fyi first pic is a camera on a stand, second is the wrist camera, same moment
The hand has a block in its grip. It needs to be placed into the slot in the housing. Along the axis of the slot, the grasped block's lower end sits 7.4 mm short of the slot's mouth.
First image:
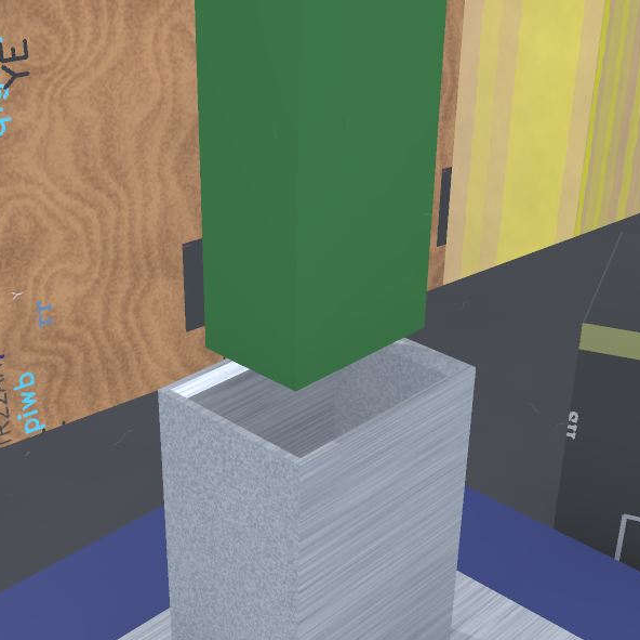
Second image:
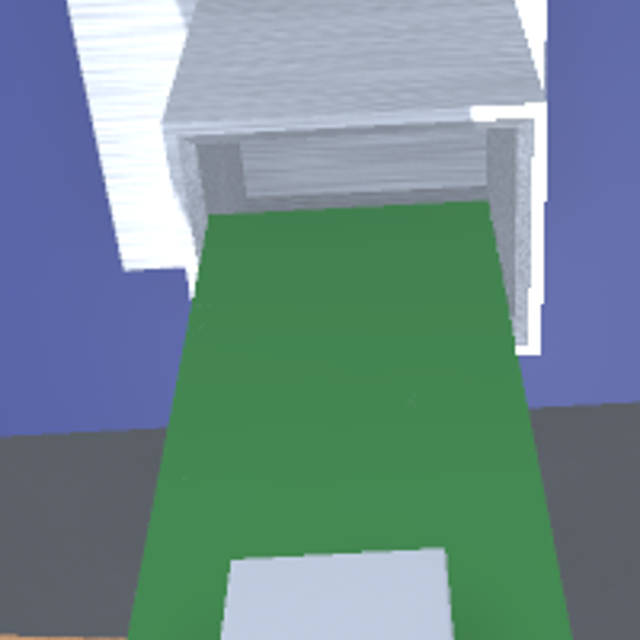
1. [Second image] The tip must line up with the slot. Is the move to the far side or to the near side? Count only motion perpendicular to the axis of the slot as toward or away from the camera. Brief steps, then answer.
The second image: tip at (354, 289), slot at (363, 247)
The first image: tip at (317, 337), slot at (320, 378)
Let g be the gap along the axis, d the offset away from the second image's camera, and s the offset to the right in the second image
s ≈ -1.3 mm
In the second image it looks 5.5 mm out along the axis: 0.45 g + 0.9 d + 0.01 s = 5.5
In the first image it looks 7.8 mm out along the axis: 0.88 g + 0.35 d - 0.34 s = 7.8
Solving: g = 7.4 mm, d = 2.4 mm
Answer: near side

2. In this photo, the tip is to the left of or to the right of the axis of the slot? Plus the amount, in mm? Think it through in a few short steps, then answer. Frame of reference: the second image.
Tip at (354, 289), slot at (363, 247)
Gap along the axis ≈ 7.4 mm
Pushed straight in, it lands at (354, 263)
Its miss has a component of 9.4 px left
Scale that way ≈ 7.24 px/mm
Offset = 9.4 / 7.24 = 1.3 mm
Answer: left, 1.3 mm
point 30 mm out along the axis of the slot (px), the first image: (323, 231)
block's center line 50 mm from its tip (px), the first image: (322, 73)
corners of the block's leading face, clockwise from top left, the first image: (205, 347), (335, 291), (424, 327), (295, 391)
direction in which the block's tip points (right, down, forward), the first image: [-0.02, 0.87, 0.49]
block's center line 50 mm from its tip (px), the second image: (356, 522)
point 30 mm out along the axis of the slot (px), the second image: (366, 363)
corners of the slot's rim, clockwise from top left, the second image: (193, 150), (518, 133), (515, 334), (225, 349)
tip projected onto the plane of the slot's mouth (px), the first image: (316, 371)

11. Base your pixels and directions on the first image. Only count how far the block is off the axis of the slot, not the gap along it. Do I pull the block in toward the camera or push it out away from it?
Pull it in toward the camera, 2.6 mm.
